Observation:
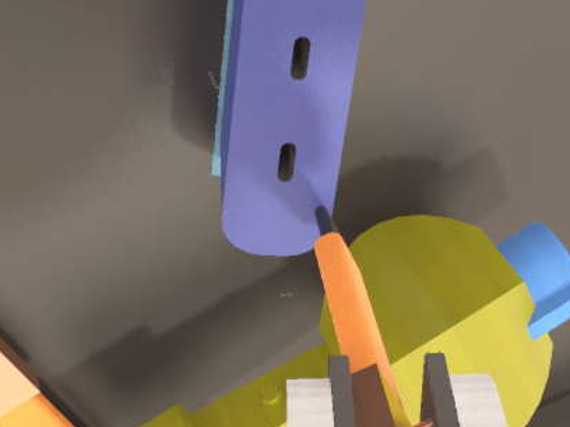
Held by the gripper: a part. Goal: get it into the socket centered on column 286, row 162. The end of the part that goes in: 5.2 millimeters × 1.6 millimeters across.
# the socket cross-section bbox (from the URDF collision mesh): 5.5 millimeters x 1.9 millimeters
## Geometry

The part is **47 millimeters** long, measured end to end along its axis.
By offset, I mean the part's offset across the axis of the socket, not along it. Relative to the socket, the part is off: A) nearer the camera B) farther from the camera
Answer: B

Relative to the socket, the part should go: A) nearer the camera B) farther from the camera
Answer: A

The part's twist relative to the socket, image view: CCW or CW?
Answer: CCW

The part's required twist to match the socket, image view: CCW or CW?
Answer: CW

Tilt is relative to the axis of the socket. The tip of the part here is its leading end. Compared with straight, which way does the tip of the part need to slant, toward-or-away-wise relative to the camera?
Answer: Toward the camera

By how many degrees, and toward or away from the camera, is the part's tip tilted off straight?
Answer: 5 degrees, away from the camera.

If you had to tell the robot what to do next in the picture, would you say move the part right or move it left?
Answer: I'd say move it left.

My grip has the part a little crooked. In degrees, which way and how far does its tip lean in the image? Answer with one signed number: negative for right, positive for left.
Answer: 3°

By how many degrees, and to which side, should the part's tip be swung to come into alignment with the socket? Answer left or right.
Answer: 3 degrees, right

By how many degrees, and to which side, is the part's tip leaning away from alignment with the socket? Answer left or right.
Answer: 3 degrees, left
